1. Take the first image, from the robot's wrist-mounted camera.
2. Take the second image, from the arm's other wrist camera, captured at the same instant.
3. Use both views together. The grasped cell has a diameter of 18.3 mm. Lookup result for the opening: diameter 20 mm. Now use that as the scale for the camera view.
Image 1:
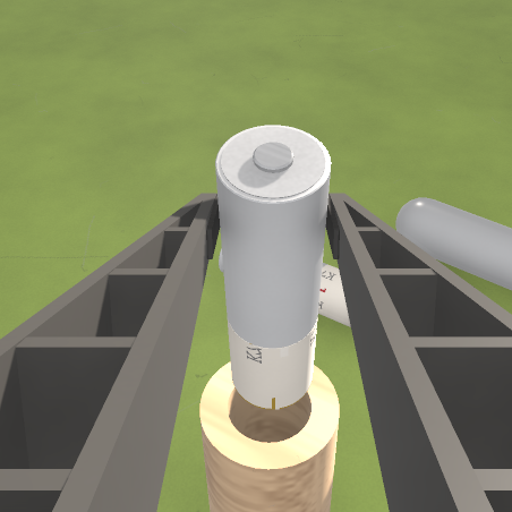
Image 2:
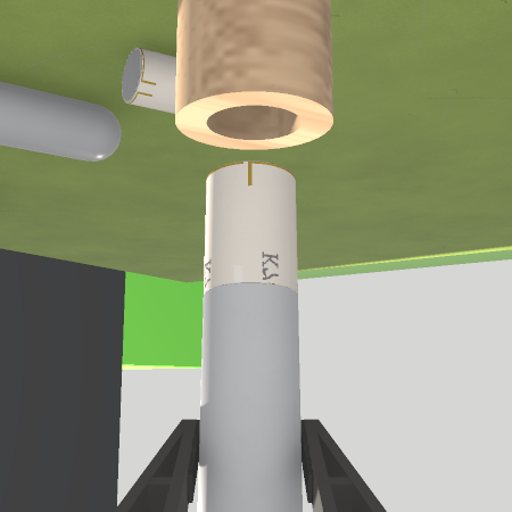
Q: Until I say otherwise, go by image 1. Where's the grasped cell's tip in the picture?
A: (272, 372)
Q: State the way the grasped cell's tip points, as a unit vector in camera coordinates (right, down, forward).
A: [0.00, 0.69, 0.72]
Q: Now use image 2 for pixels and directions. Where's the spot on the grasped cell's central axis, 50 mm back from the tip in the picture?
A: (250, 431)
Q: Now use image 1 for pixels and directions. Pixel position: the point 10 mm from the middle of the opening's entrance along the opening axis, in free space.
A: (269, 378)
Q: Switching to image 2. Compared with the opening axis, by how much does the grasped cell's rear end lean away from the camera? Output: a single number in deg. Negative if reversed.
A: -9
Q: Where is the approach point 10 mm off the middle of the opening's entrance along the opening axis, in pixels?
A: (254, 169)
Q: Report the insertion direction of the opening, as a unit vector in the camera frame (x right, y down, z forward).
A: [0.00, -0.98, 0.20]
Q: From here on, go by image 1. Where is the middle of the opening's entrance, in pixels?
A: (269, 405)
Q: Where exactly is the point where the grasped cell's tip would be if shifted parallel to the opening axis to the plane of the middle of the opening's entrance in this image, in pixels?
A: (272, 406)
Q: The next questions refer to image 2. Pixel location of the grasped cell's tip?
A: (251, 179)
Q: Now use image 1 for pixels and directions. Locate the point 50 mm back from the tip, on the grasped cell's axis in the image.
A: (272, 224)
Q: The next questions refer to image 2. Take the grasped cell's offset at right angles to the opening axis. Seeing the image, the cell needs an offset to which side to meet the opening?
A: The right
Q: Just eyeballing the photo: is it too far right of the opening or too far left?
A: It's too far left.
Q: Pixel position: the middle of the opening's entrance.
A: (254, 123)
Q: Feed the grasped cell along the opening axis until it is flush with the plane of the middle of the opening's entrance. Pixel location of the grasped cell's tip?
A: (251, 123)
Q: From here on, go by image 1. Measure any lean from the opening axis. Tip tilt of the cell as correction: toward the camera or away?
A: As correction, the tip should be tilted 9° toward the camera.
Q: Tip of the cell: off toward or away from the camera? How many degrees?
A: Away, 9°
